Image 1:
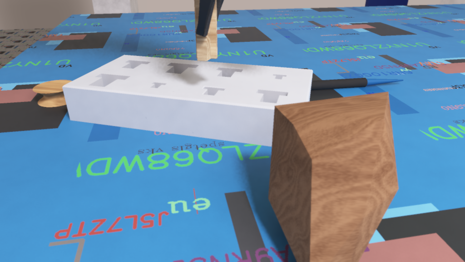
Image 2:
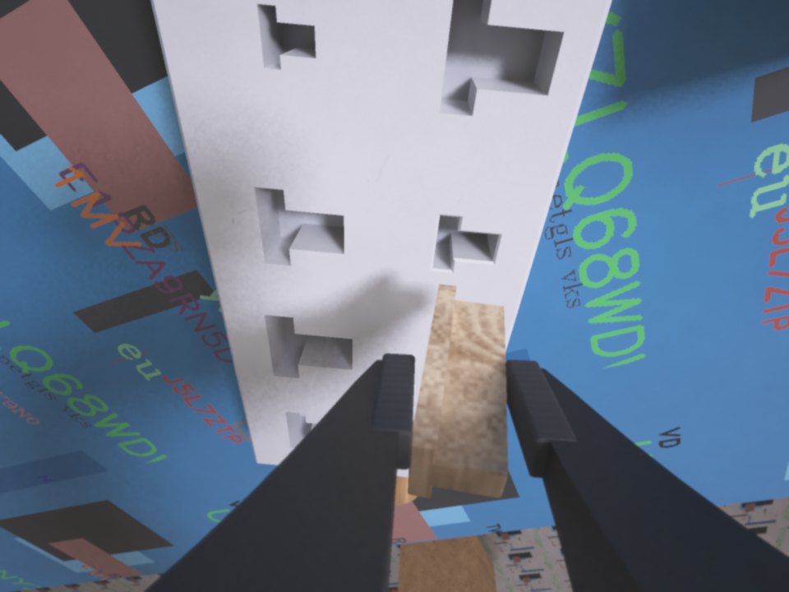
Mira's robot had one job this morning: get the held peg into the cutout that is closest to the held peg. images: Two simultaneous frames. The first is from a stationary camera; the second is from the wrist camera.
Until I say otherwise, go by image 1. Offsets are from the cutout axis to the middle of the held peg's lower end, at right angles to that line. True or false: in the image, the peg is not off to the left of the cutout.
False

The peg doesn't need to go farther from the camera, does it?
No, it doesn't.

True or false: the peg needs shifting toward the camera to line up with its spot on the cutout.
True

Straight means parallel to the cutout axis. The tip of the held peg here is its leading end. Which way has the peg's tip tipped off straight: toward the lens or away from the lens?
Toward the lens, by 7°.

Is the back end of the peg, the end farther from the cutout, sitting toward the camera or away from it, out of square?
Away from it
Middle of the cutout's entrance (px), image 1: [211, 90]
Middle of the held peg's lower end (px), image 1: [205, 59]
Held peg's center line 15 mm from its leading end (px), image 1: [204, 41]
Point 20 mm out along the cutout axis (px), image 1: [211, 68]
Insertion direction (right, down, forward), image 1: [0.00, 0.88, 0.47]
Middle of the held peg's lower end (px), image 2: [469, 312]
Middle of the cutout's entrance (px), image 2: [466, 246]
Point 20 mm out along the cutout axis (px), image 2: [470, 282]
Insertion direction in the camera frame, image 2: [0.05, -0.59, 0.81]
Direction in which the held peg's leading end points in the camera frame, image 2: [0.17, -0.60, 0.78]
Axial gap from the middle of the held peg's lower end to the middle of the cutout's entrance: 27.5 mm
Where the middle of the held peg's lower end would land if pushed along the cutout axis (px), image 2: [462, 260]
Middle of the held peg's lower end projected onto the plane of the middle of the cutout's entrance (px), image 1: [206, 90]
